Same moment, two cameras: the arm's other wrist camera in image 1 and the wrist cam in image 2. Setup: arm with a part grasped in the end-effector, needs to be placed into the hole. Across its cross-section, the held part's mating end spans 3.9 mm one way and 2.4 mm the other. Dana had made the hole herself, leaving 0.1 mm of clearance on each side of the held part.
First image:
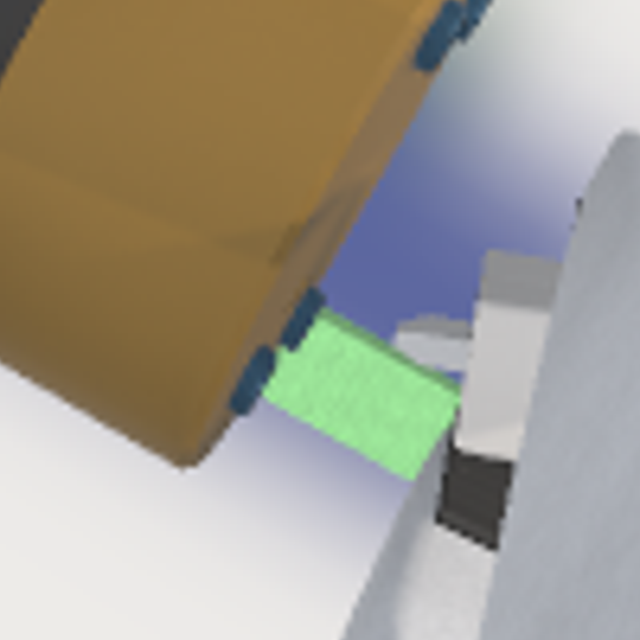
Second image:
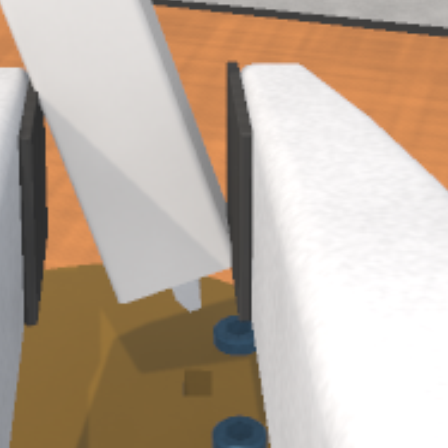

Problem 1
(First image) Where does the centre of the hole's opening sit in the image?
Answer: [298, 292]

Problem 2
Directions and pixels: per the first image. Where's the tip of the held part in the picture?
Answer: [395, 334]

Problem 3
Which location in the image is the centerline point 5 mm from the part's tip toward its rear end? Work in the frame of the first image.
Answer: [463, 346]

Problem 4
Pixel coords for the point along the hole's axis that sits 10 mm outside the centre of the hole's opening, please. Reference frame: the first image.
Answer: [420, 361]

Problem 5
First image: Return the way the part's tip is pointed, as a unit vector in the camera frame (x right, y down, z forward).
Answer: [-0.98, -0.17, -0.08]

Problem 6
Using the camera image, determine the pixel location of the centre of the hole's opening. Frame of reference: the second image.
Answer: [197, 383]

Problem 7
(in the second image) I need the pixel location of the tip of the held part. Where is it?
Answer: [195, 305]

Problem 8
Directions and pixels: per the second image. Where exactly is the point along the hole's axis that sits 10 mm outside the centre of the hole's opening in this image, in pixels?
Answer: [196, 295]

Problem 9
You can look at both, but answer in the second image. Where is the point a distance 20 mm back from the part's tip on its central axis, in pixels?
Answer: [125, 123]

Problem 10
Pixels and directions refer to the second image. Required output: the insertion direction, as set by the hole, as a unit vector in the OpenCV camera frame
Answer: [0.01, 0.93, 0.36]

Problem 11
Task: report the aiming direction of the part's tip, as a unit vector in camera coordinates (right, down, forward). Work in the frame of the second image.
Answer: [0.33, 0.91, 0.24]

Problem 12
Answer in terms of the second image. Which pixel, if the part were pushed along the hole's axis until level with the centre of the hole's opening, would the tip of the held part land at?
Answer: [195, 370]

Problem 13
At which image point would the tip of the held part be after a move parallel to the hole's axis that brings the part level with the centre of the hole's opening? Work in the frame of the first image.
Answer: [305, 283]

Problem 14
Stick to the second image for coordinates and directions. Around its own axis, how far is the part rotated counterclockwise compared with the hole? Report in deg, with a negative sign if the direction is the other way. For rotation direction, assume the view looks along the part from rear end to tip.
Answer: 4

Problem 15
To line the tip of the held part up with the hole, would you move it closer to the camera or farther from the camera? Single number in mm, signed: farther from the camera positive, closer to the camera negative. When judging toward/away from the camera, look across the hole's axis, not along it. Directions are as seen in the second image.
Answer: -2

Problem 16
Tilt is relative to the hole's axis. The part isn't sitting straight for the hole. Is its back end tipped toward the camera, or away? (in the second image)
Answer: Away

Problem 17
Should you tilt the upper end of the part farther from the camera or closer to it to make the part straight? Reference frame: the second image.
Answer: closer

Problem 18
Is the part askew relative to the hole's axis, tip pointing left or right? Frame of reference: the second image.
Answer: Right
